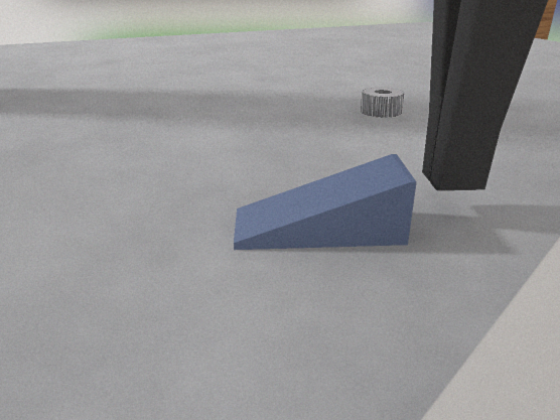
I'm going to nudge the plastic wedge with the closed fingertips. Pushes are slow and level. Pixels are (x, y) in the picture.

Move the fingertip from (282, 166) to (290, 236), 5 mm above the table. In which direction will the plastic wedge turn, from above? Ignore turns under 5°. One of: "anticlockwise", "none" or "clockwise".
anticlockwise

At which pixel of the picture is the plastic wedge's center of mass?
(340, 208)
